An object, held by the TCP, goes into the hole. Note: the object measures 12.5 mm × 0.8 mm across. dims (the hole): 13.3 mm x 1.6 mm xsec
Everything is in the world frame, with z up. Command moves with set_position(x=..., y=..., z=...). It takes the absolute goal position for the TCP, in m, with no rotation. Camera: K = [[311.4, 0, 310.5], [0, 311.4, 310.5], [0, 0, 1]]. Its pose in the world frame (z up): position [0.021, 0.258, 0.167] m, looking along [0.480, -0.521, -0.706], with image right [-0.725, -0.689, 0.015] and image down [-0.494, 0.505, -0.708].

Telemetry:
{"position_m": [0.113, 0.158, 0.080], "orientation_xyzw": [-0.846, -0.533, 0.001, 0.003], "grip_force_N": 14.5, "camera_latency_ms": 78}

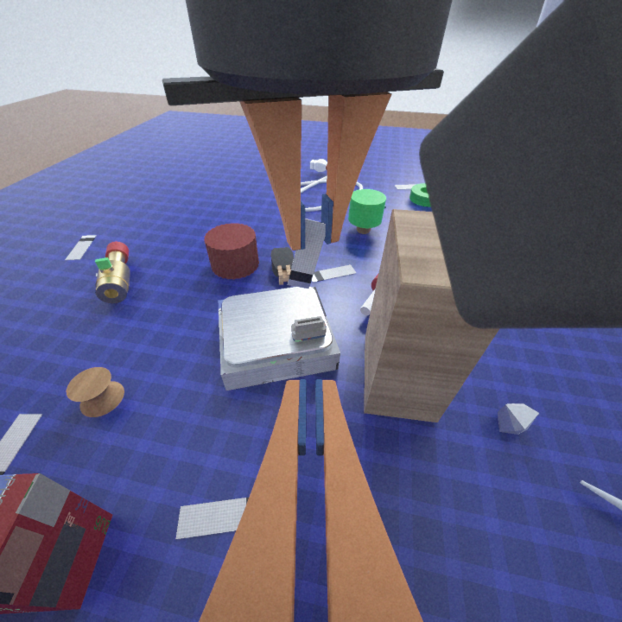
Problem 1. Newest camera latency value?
78 ms
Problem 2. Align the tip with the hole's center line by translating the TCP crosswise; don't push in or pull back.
set_position(x=0.103, y=0.159, z=0.080)
